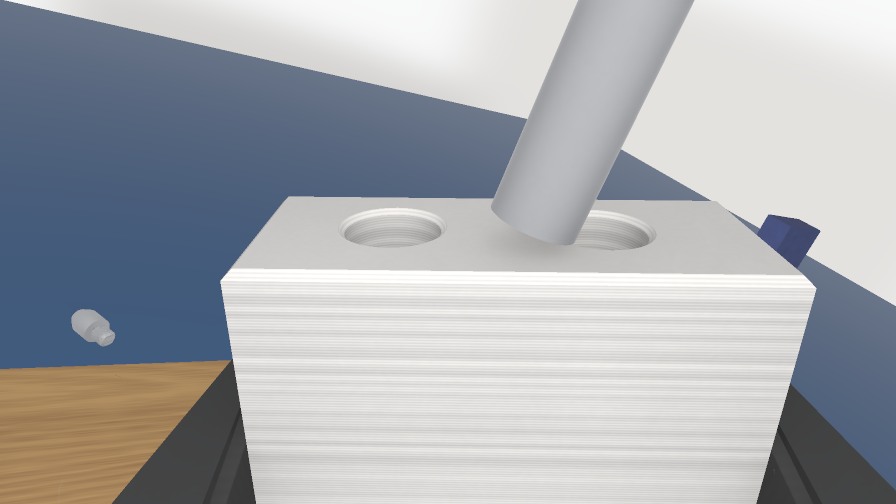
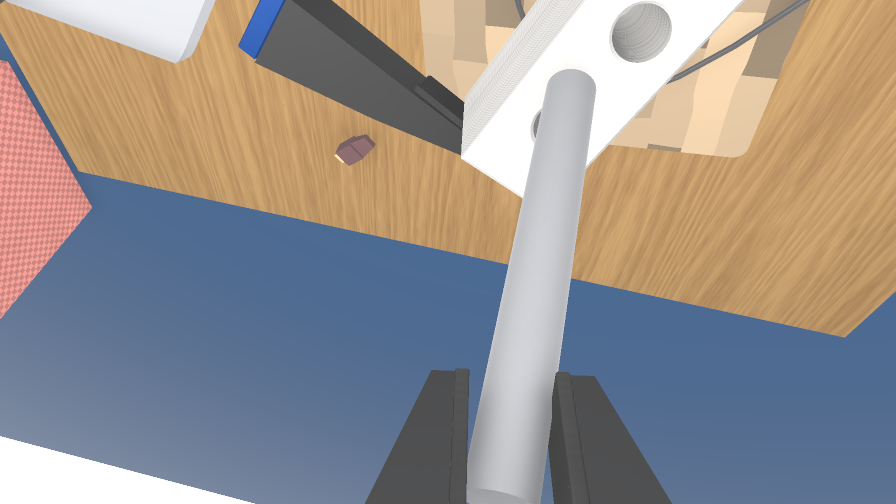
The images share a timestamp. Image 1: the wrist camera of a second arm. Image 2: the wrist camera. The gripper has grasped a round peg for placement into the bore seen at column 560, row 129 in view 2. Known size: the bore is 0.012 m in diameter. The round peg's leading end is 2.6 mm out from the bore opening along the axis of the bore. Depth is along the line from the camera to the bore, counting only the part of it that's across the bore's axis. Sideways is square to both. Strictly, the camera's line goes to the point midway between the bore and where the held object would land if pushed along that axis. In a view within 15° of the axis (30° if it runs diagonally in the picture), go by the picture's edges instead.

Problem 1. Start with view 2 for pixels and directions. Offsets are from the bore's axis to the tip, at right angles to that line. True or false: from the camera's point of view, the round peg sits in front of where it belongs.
True
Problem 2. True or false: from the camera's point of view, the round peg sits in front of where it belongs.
True
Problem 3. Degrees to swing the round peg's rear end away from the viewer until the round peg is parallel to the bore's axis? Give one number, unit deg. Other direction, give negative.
-13
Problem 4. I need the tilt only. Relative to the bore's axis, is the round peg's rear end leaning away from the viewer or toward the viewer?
Away
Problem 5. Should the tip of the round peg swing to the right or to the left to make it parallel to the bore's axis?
Left
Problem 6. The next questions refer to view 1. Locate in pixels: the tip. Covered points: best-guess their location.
[532, 222]
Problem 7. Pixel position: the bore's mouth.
[599, 228]
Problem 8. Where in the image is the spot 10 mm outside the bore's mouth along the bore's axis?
[608, 148]
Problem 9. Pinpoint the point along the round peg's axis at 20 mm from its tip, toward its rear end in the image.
[611, 50]
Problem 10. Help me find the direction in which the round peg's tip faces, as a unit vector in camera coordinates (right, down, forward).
[-0.35, 0.86, 0.37]
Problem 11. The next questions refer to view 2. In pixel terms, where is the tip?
[571, 89]
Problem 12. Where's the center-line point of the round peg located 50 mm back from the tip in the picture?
[538, 279]
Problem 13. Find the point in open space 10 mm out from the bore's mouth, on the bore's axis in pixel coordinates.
[565, 148]
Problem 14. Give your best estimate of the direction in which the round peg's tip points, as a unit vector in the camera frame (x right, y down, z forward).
[0.23, -0.78, 0.58]
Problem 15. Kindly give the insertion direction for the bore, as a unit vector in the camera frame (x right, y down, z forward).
[0.05, -0.58, 0.81]
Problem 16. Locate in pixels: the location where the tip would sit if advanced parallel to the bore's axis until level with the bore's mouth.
[569, 85]
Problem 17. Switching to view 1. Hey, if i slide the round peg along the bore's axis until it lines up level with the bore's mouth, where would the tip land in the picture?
[531, 243]
